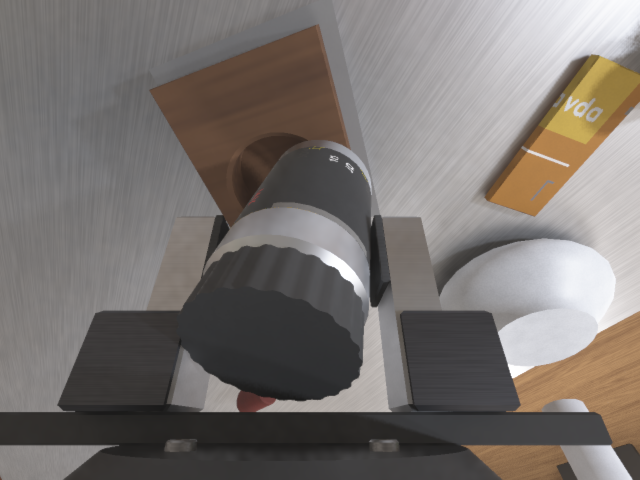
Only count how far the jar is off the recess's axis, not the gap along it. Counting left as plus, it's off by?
-16.1 mm
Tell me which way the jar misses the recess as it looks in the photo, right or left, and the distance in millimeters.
Right, 16.1 millimeters
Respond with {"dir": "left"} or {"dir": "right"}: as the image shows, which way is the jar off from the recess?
{"dir": "right"}
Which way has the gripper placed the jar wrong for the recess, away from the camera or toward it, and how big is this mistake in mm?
Toward the camera, 9.0 mm.
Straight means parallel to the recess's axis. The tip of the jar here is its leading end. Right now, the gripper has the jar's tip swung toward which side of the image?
Right
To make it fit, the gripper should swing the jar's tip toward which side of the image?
Left
